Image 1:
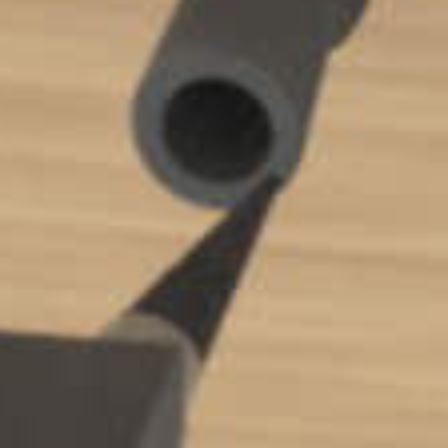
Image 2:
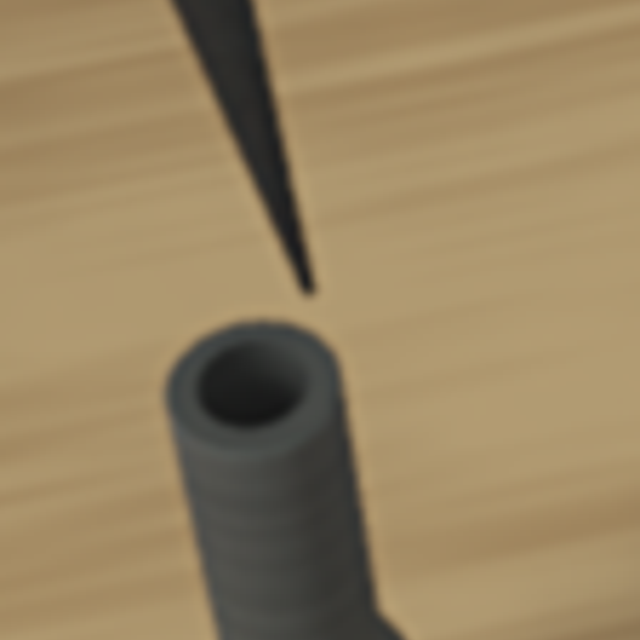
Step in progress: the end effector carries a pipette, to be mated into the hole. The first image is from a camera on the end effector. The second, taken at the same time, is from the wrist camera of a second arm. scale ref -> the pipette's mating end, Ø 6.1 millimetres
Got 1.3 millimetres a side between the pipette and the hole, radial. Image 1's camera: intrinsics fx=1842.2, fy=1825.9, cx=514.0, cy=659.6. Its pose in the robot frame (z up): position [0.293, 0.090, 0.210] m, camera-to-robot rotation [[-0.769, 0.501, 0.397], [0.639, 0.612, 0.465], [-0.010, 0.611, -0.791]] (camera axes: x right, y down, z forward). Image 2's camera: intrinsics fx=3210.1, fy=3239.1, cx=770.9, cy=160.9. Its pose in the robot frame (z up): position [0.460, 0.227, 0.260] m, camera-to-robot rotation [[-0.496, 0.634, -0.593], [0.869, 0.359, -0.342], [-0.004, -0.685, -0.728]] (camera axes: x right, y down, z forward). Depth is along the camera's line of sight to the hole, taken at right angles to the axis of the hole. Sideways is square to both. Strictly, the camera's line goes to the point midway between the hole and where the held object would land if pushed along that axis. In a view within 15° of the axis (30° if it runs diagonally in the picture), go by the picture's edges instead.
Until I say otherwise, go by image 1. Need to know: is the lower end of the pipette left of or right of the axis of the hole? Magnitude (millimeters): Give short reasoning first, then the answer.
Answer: Leading end at (273, 181), hole at (217, 131)
Gap along the axis ≈ 8.7 mm
Pushed straight in, it lands at (285, 136)
Its miss has a component of 66.8 px right
Scale that way ≈ 13.3 px/mm
Offset = 66.8 / 13.3 = 5.0 mm
Final answer: Right, 5.0 mm

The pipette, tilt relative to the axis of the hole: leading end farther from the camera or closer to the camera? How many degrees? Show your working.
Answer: Leading end at (273, 181)
20 mm back along its center line: (205, 279)
If it were straight, that would be at (238, 304)
The difference has a component of 11.4 px closer to the camera
At about 13.72 px/mm, that's 11.4 / 13.72 = 0.8 mm
Its back end leans asin(0.8 / 20) = 2° that way, so its leading end points farther from the camera
Final answer: Farther, 2°

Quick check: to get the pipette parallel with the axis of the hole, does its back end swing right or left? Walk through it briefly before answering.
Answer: Leading end at (273, 181)
20 mm back along its center line: (205, 279)
If it were straight, that would be at (238, 304)
The difference has a component of 39.1 px left
At about 15.83 px/mm, that's 39.1 / 15.83 = 2.5 mm
Its back end leans asin(2.5 / 20) = 7° that way, so its leading end points right
Final answer: Right

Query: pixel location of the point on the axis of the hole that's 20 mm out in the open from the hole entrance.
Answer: (177, 242)

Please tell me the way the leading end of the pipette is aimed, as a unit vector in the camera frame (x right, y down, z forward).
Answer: [0.11, -0.54, 0.84]

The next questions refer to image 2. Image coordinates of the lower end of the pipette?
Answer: (309, 291)

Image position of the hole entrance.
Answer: (252, 383)

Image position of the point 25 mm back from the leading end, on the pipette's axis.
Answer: (226, 39)

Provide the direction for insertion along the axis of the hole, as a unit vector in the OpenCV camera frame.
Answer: [0.00, 0.69, 0.73]

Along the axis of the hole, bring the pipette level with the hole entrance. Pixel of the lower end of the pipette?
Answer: (321, 367)
